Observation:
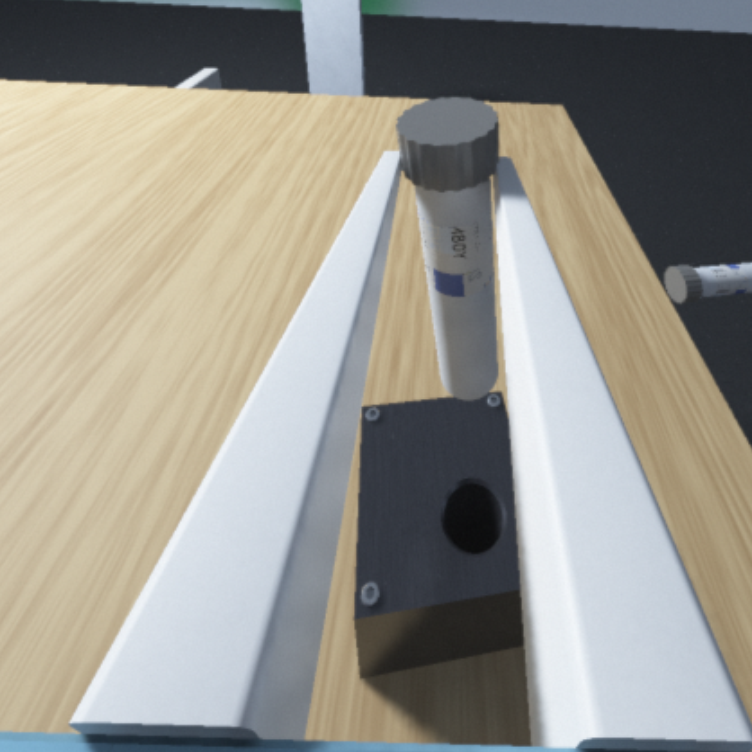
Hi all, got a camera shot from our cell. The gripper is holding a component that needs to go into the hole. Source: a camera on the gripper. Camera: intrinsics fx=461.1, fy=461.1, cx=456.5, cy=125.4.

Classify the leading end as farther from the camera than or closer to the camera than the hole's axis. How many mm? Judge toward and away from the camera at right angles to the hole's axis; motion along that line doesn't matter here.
Farther, 17 mm

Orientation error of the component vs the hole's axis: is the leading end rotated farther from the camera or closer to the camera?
Farther

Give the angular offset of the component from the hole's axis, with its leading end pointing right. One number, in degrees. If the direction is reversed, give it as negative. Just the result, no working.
6

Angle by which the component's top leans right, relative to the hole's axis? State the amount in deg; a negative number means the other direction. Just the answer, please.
-6
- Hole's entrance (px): (473, 514)
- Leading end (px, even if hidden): (469, 372)
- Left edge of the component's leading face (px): (443, 370)
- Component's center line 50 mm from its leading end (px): (461, 281)
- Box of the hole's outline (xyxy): [444, 481, 503, 552]
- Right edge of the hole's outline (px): (503, 520)
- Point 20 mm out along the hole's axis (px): (477, 487)
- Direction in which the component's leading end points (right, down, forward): [0.07, 0.87, 0.48]
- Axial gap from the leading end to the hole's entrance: 61 mm
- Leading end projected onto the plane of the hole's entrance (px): (460, 465)
